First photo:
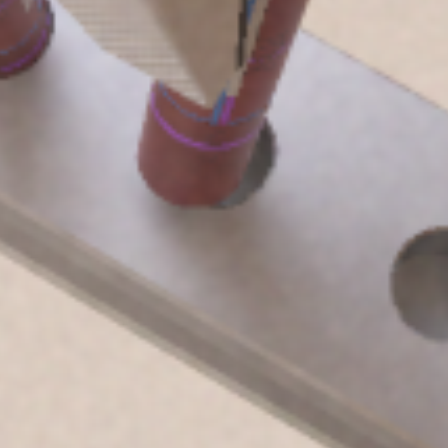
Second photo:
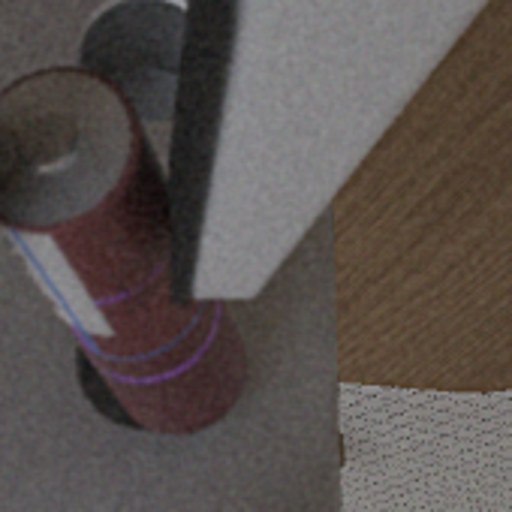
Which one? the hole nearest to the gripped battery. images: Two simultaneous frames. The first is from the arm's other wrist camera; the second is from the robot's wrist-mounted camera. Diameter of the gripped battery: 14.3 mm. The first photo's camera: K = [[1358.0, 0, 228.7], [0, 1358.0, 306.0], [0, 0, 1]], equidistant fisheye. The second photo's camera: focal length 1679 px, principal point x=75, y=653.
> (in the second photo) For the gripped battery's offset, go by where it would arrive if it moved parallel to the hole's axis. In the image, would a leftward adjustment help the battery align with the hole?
Yes

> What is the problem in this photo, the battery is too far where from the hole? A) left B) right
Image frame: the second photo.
B

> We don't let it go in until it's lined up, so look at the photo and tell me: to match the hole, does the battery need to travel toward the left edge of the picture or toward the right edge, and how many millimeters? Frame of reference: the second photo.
Toward the left edge, 3.7 mm

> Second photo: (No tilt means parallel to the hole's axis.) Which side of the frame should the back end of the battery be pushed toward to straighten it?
Right

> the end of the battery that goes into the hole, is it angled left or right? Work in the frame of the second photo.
right

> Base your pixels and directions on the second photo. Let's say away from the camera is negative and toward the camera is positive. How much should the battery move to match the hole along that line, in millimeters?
-1.4 mm
